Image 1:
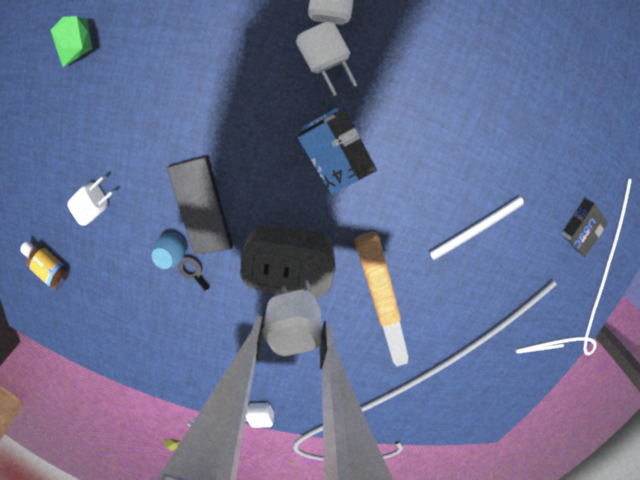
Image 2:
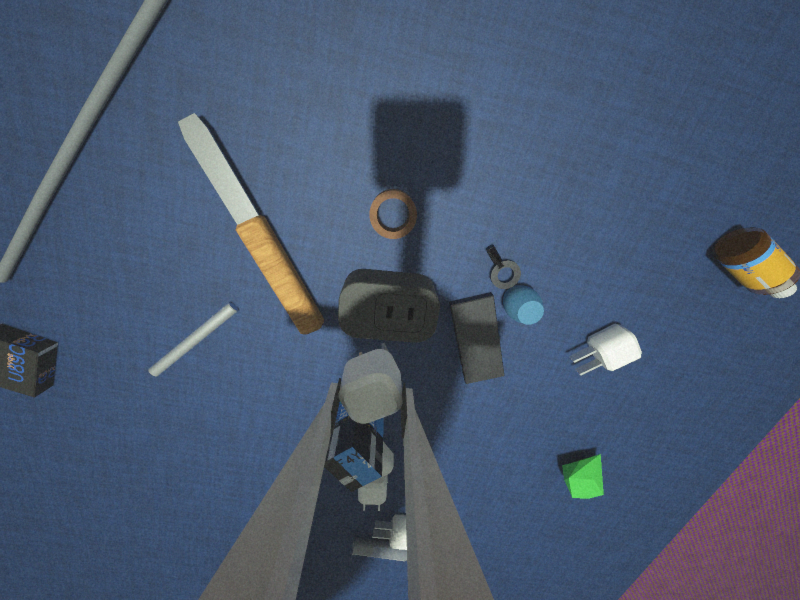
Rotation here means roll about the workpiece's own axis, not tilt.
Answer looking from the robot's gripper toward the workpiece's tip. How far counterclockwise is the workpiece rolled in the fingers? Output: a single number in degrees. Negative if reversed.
29

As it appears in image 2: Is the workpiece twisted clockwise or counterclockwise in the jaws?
Counterclockwise

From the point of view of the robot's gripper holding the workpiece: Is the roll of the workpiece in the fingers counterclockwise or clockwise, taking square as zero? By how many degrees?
Counterclockwise, 29°
